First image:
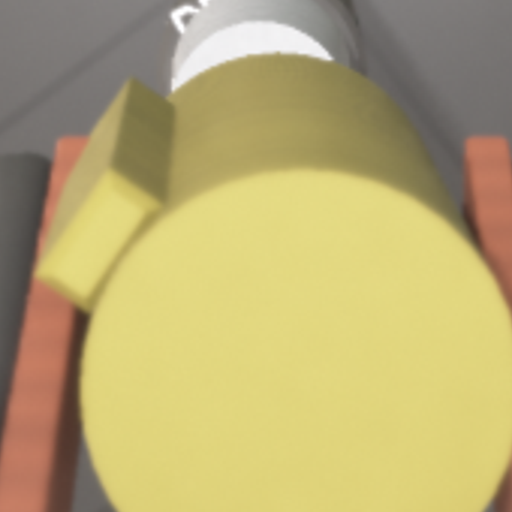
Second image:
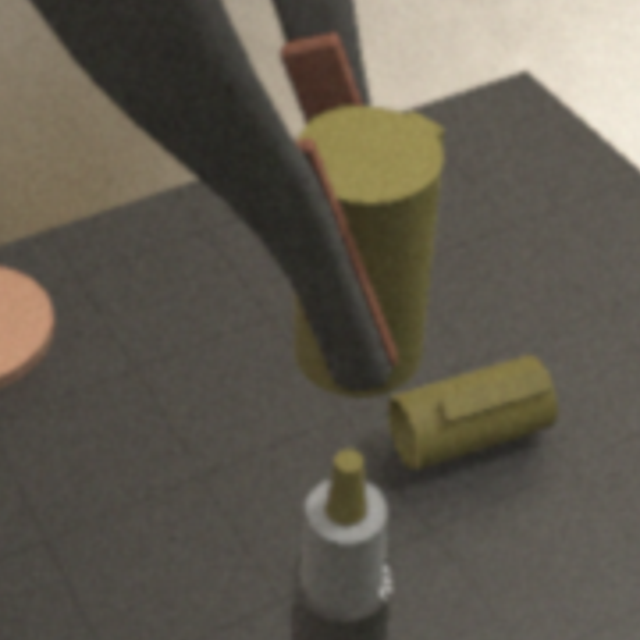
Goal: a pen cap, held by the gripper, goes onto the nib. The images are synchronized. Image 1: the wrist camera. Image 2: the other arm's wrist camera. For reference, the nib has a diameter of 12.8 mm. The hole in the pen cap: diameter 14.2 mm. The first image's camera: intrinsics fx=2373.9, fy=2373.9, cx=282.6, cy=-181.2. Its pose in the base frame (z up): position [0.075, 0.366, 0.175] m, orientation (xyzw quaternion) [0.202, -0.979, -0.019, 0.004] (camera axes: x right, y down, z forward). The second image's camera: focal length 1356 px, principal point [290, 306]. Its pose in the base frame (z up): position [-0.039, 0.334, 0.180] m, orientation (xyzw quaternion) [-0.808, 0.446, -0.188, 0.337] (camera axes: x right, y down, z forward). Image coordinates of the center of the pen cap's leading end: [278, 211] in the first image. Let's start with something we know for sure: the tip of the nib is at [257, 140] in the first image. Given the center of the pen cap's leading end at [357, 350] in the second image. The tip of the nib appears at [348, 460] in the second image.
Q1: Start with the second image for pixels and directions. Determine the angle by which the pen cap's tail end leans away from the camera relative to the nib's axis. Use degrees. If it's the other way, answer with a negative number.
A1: -2
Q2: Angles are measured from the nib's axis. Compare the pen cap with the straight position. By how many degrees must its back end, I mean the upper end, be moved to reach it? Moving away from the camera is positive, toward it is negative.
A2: +2°
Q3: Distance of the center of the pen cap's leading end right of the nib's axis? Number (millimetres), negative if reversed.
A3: 0.4
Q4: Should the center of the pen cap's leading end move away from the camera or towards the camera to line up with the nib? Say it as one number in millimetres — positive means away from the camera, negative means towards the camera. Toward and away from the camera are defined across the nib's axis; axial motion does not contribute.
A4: 1.3
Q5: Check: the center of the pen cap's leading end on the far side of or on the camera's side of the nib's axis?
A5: camera's side
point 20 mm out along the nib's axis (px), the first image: [253, 207]
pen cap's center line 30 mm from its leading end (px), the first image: [299, 372]
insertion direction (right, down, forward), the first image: [0.00, -0.04, 1.00]
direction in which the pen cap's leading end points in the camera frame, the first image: [-0.03, -0.04, 1.00]
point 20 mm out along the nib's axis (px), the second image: [353, 362]
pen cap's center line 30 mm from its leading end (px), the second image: [367, 167]
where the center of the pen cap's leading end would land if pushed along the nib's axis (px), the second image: [351, 468]
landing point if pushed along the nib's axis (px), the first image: [278, 132]
